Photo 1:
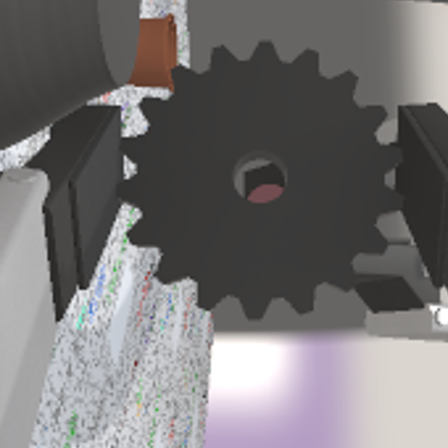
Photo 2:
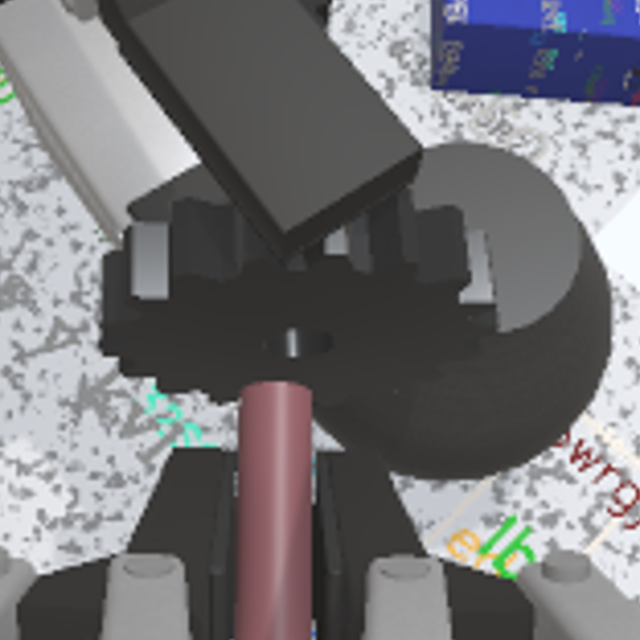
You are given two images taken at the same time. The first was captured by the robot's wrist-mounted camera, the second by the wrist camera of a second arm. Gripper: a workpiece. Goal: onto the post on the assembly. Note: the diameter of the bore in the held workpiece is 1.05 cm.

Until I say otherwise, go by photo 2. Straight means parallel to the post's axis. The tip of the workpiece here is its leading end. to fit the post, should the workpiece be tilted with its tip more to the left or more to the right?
left

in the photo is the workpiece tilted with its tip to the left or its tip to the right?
right

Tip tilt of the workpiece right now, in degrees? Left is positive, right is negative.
-3°

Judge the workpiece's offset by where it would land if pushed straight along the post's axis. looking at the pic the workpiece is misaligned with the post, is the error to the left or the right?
to the right

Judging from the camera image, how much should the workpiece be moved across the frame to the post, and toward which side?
3.3 mm toward the left

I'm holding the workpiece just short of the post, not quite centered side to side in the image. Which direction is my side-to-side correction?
Leftward.

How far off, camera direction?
2.2 mm too far from the camera.
